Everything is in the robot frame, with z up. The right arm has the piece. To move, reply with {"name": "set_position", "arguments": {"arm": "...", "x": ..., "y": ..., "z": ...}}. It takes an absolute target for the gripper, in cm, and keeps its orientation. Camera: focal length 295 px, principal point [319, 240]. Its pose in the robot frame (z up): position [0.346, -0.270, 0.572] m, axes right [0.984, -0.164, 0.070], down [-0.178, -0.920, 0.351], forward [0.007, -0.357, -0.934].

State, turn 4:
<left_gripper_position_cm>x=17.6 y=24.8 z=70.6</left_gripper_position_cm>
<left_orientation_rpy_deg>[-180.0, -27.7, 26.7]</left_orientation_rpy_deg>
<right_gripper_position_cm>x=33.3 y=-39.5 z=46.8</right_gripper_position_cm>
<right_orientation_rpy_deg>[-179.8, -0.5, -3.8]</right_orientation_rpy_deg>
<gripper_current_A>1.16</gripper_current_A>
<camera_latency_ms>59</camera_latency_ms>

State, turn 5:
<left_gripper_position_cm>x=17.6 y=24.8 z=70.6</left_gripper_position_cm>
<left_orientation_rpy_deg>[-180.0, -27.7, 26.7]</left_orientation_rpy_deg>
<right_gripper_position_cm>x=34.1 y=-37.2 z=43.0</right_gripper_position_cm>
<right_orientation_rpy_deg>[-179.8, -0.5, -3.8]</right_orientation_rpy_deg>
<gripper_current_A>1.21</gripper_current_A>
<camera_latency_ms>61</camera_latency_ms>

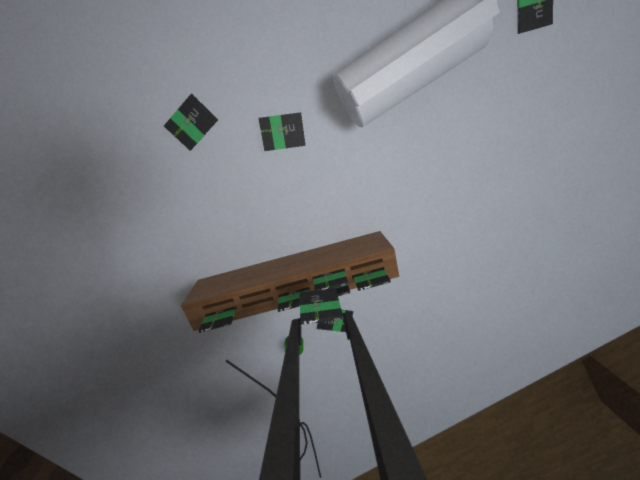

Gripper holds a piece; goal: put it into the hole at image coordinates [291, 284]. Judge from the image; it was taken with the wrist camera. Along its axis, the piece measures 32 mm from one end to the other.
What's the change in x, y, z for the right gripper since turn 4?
x=0.8 y=2.3 z=-3.8
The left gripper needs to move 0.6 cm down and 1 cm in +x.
{"name": "set_position", "arguments": {"arm": "left", "x": 18.6, "y": 24.8, "z": 70.0}}
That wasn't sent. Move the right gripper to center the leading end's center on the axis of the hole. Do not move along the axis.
{"name": "set_position", "arguments": {"arm": "right", "x": 32.1, "y": -38.0, "z": 43.0}}
